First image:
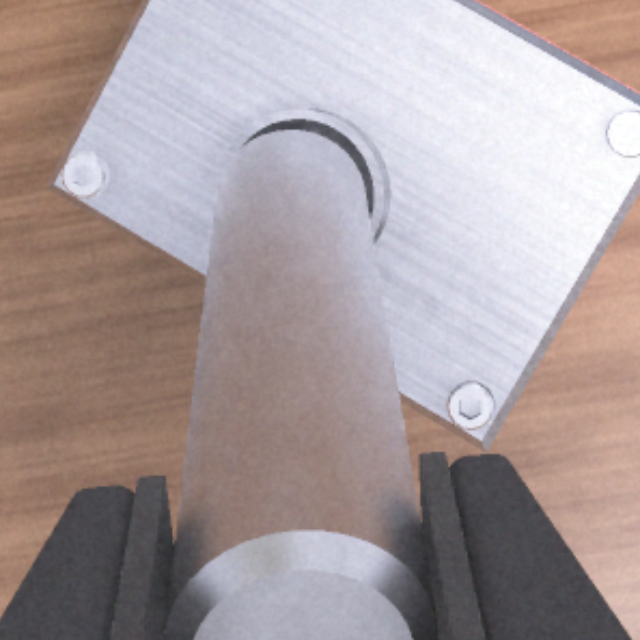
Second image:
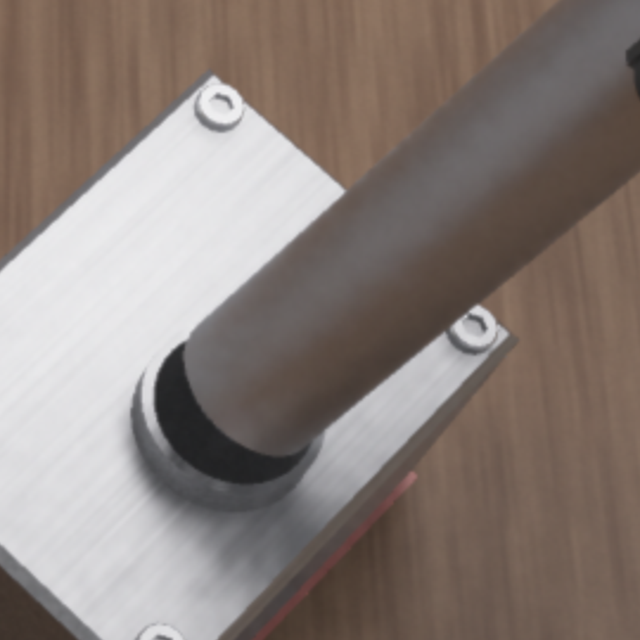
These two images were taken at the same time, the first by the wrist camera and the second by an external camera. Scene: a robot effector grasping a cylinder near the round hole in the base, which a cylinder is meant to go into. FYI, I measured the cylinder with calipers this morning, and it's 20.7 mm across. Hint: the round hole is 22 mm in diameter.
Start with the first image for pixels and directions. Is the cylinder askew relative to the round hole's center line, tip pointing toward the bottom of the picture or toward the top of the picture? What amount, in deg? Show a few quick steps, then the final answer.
Tip at (291, 196)
50 mm back along its center line: (295, 360)
If it were straight, that would be at (178, 224)
The difference has a component of 139.1 px toward the bottom of the picture
At about 9.43 px/mm, that's 139.1 / 9.43 = 14.8 mm
Its rear end leans asin(14.8 / 50) = 17° that way, so its tip points toward the top of the picture
=> 17° up

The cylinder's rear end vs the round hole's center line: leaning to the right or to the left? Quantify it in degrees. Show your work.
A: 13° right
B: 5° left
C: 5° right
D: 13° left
Tip at (291, 196)
50 mm back along its center line: (295, 360)
If it were straight, that would be at (178, 224)
The difference has a component of 105.6 px to the right
At about 9.19 px/mm, that's 105.6 / 9.19 = 11.5 mm
Its rear end leans asin(11.5 / 50) = 13° that way, so its tip points to the left
=> A

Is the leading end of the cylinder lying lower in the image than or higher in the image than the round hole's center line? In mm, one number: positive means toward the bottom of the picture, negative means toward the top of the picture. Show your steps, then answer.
Tip at (291, 196), round hole at (298, 195)
Gap along the axis ≈ 4.2 mm
Pushed straight in, it lands at (298, 194)
Its miss has a component of 1.4 px toward the top of the picture
Scale that way ≈ 6.98 px/mm
Offset = 1.4 / 6.98 = 0.2 mm
=> -0.2
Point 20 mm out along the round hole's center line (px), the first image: (263, 204)
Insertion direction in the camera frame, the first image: [0.14, -0.08, 0.99]
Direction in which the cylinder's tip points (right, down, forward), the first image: [-0.10, -0.37, 0.92]
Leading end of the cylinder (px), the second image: (242, 393)
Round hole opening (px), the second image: (234, 406)
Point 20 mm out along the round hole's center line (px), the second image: (279, 340)
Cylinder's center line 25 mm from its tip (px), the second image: (359, 292)
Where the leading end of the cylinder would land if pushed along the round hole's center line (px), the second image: (233, 406)
